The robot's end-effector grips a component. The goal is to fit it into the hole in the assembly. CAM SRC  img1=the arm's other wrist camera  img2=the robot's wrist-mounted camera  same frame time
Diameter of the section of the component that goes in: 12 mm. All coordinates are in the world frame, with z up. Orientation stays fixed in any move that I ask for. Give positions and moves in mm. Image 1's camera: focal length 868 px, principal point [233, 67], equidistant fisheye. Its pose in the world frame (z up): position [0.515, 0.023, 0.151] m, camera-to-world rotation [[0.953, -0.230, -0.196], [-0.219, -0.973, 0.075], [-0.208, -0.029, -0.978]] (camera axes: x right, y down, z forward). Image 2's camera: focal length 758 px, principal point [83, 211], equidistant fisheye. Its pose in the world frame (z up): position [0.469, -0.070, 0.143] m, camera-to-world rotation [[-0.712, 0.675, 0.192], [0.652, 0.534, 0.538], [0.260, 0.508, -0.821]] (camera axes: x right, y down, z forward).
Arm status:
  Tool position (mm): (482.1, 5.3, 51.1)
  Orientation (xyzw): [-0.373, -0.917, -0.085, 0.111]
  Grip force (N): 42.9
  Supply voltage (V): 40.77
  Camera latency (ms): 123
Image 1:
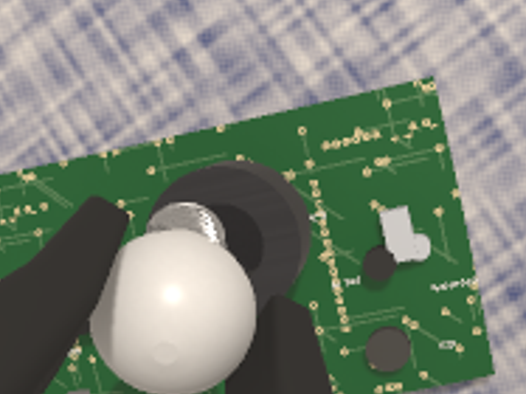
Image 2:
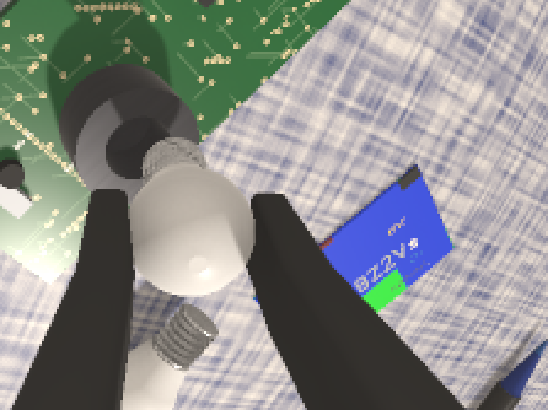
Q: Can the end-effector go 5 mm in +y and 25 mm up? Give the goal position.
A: (482.1, 10.3, 76.1)
